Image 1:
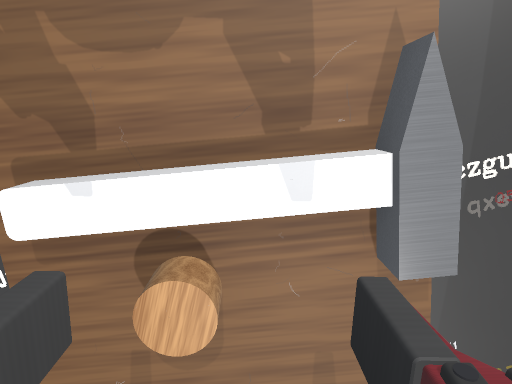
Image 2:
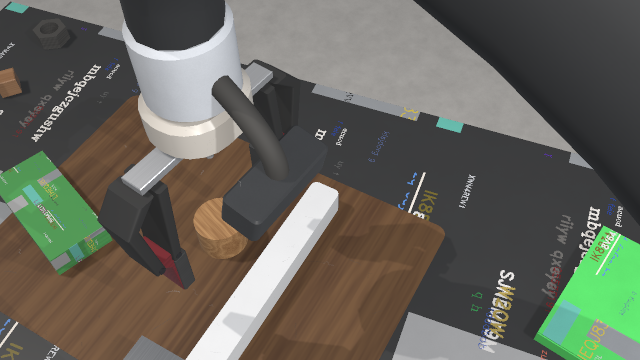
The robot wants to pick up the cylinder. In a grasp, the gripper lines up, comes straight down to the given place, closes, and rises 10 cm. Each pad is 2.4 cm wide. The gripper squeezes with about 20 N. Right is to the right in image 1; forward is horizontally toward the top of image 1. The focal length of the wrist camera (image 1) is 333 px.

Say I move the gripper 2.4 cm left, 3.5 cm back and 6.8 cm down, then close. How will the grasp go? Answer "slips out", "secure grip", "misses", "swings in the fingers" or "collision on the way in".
secure grip

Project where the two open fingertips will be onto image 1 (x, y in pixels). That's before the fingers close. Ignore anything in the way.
(97, 297) and (268, 300)

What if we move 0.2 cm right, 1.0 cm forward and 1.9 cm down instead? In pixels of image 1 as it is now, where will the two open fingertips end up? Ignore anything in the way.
(96, 258) and (343, 262)

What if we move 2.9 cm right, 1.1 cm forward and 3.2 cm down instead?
(176, 241) and (399, 245)

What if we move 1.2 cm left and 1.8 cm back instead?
(41, 355) and (316, 358)

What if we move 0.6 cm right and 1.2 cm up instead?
(69, 330) and (383, 334)

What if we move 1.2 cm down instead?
(86, 290) and (343, 294)

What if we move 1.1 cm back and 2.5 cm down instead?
(104, 297) and (333, 301)
